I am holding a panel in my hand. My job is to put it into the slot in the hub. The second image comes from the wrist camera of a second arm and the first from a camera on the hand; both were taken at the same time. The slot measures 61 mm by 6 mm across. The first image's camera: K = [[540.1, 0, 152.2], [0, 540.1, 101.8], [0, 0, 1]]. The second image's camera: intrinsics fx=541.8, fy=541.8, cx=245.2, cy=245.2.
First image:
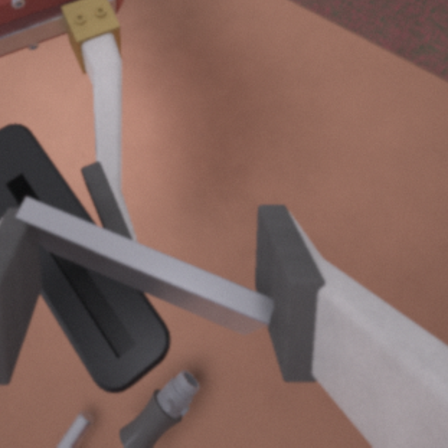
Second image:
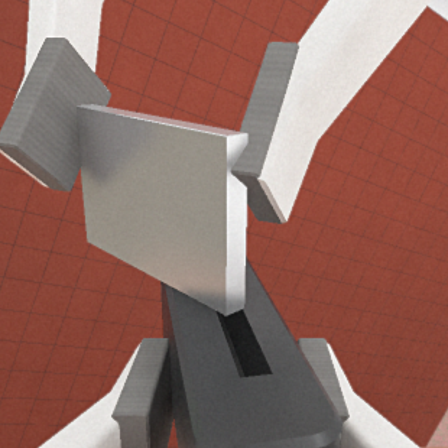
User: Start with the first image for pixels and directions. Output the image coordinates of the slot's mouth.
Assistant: [66, 258]
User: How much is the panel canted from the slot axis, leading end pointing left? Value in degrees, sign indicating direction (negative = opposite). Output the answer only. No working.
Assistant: 0
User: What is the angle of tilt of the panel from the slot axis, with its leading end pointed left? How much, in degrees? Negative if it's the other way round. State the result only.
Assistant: 0
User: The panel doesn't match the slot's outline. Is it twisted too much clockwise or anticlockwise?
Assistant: anticlockwise
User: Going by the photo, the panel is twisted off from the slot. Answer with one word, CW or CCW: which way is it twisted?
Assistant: CCW
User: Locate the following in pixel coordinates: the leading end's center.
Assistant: [145, 282]
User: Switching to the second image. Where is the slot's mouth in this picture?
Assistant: [225, 299]
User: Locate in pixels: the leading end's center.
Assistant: [155, 271]
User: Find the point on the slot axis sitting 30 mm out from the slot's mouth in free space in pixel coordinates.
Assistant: [225, 171]
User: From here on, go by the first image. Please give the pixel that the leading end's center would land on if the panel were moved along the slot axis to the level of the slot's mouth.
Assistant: [145, 282]
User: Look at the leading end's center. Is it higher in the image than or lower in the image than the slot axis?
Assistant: Lower
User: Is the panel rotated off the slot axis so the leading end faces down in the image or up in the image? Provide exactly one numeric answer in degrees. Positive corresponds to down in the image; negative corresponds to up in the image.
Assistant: 0
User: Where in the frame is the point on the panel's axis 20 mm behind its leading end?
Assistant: [143, 270]
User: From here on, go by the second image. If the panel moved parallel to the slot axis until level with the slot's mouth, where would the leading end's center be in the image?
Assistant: [155, 271]
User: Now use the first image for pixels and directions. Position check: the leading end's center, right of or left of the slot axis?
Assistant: Right
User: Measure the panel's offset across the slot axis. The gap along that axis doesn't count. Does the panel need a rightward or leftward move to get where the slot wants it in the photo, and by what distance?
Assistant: Leftward, 23 mm
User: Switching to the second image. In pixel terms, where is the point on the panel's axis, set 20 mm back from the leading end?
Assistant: [151, 195]
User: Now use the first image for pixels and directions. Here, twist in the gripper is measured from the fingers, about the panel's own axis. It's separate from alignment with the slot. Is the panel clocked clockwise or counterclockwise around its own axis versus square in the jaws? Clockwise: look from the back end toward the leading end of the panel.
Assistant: Clockwise
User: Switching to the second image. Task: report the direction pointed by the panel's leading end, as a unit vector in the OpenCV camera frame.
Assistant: [-0.02, 0.93, 0.36]
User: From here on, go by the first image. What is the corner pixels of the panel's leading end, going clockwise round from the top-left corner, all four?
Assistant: [55, 233], [249, 315], [243, 335], [46, 250]
